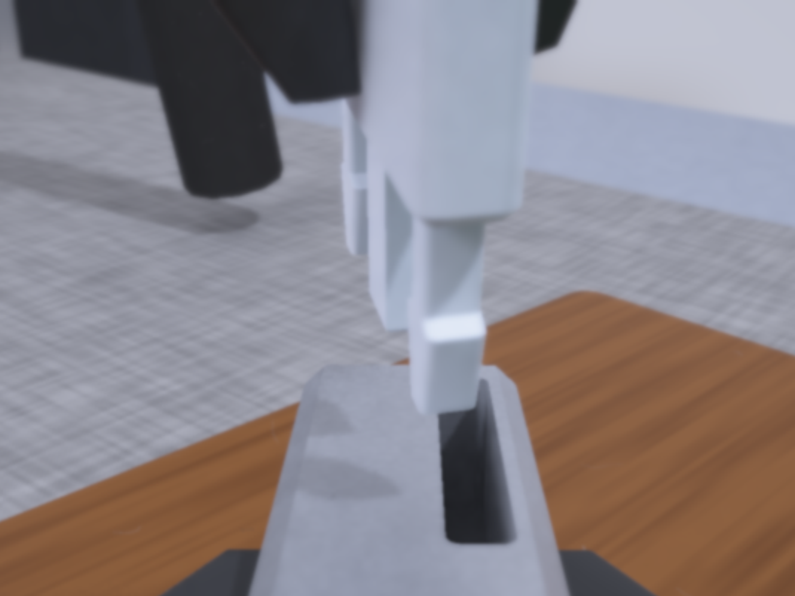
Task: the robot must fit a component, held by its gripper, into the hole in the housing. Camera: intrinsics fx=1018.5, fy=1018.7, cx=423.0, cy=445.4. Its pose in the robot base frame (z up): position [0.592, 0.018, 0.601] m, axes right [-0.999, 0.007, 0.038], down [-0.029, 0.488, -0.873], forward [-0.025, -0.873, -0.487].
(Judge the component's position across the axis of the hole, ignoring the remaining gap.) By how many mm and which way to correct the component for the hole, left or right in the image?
6 mm right
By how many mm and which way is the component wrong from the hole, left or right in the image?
6 mm left
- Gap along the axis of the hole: 13 mm
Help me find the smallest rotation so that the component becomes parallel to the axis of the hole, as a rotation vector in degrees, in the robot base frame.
[11, 0, 0]
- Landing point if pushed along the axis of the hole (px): (402, 449)
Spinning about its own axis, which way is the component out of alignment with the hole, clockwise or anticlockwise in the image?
It's out anticlockwise.
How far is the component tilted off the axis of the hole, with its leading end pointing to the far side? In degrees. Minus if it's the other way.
11
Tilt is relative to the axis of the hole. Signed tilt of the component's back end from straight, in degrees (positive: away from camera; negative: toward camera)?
-11°
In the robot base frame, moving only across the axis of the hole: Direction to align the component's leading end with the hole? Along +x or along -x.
-x
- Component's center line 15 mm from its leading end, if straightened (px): (402, 135)
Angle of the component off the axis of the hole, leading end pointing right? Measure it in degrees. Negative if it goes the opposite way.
-1
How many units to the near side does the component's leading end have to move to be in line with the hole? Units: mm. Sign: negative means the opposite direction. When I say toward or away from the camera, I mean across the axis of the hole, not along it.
-1
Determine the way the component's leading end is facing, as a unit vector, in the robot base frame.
[-0.02, -0.12, -0.99]
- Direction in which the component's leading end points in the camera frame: [-0.01, 0.81, 0.59]
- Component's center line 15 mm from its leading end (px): (403, 144)
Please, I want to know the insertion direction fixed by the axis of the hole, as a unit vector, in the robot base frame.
[-0.03, 0.08, -1.00]
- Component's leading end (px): (402, 313)
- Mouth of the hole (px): (470, 446)
